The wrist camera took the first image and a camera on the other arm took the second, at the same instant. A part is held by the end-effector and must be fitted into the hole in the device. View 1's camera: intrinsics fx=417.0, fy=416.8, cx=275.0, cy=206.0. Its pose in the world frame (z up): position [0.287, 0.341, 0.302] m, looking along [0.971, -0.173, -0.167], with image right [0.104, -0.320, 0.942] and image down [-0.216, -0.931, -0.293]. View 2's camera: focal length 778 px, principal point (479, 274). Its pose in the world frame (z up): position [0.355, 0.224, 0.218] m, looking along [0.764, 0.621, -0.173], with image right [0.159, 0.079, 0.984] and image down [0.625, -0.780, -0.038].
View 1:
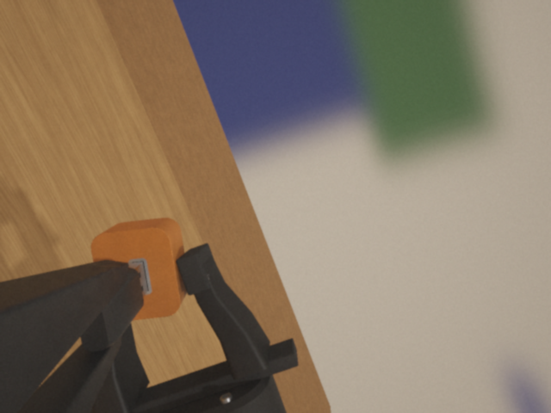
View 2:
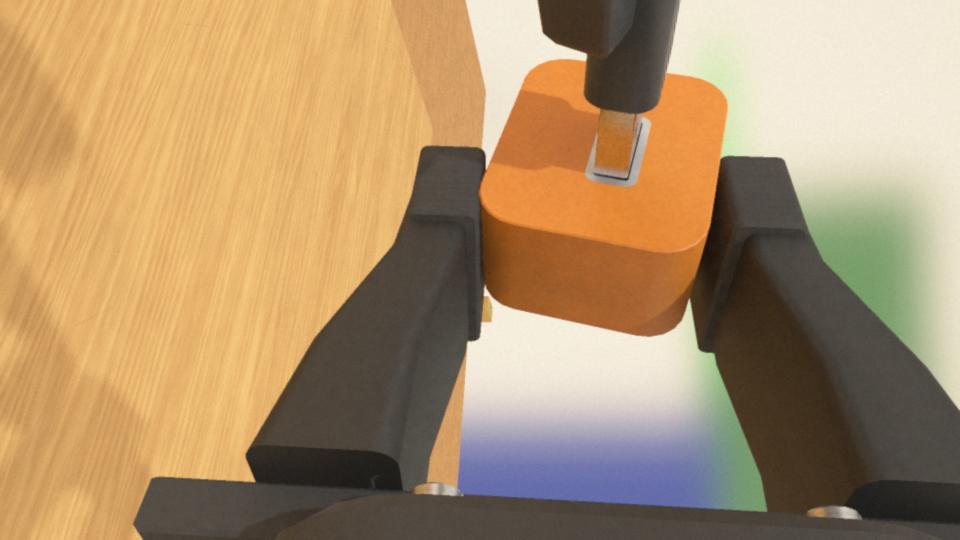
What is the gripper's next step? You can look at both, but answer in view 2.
It's lined up and straight, so guide it straight in.
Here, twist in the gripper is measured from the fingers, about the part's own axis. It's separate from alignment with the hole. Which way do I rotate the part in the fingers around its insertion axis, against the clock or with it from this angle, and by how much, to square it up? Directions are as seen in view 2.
With the clock, 15°
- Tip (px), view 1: (139, 277)
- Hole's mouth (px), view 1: (140, 276)
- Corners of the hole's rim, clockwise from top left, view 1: (131, 262), (143, 260), (149, 291), (136, 292)
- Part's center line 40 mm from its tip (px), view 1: (96, 325)
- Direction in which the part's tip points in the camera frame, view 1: [-0.01, -0.18, 0.98]
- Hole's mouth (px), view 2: (618, 148)
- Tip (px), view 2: (618, 147)
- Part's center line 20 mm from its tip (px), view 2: (635, 18)
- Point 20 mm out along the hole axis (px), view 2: (635, 20)
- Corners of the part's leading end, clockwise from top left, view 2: (610, 116), (641, 121), (626, 179), (593, 174)
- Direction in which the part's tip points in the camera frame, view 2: [0.04, 0.63, 0.78]
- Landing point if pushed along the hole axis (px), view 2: (618, 148)
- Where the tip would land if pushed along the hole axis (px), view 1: (139, 277)
